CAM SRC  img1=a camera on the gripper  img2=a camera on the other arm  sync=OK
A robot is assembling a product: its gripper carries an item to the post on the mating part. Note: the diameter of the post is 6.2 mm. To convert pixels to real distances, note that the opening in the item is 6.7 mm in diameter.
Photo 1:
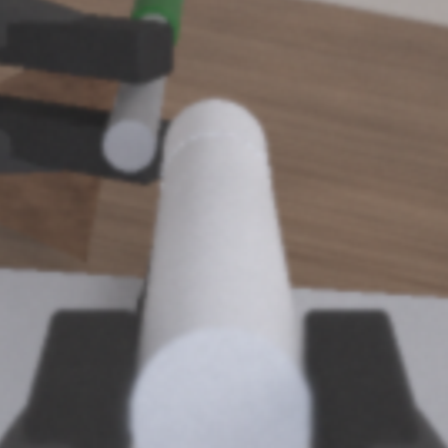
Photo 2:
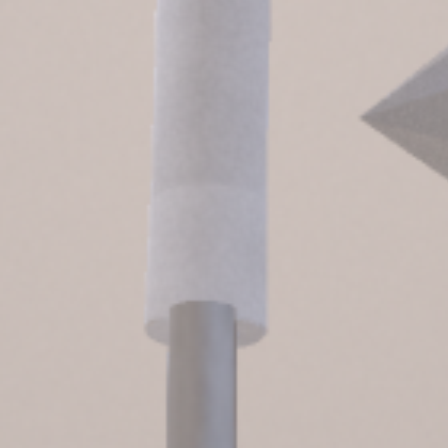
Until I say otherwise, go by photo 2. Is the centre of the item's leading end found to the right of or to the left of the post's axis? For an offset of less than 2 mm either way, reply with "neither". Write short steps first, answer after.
Leading end at (205, 333), post at (201, 310)
Gap along the axis ≈ 0.8 mm
Pushed straight on, it lands at (205, 341)
Its miss has a component of 3.7 px to the right
Scale that way ≈ 10.54 px/mm
Offset = 3.7 / 10.54 = 0.4 mm
So: neither

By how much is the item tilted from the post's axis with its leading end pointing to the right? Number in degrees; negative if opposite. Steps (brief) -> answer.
Leading end at (205, 333)
30 mm back along its center line: (211, 61)
If it were straight, that would be at (205, 60)
The difference has a component of 6.0 px to the right
At about 9.12 px/mm, that's 6.0 / 9.12 = 0.7 mm
Its tail end leans asin(0.7 / 30) = 1° that way, so its leading end points to the left
So: -1

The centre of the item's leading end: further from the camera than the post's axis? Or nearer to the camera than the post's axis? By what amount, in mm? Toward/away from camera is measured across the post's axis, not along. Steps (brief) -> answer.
Photo 2: leading end at (205, 333), post at (201, 310)
Photo 1: leading end at (214, 148), post at (129, 145)
Let g be the gap along the axis, d the offset away from photo 2's camera, and s the offset to the right in photo 2
s ≈ 0.4 mm
In photo 2 it looks -2.2 mm out along the axis: 0.96 g - 0.29 d = -2.2
In photo 1 it looks 10.1 mm across the axis (right is positive): 0.97 d + 0.23 s = 10.1
Solving: g = 0.8 mm, d = 10.3 mm
So: Further, 10.3 mm
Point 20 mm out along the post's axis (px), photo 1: (118, 200)
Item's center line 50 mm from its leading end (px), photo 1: (219, 332)
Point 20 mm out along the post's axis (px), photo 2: (202, 110)
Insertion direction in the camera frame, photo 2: [0.00, 0.85, -0.52]
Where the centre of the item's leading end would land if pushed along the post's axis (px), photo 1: (214, 146)
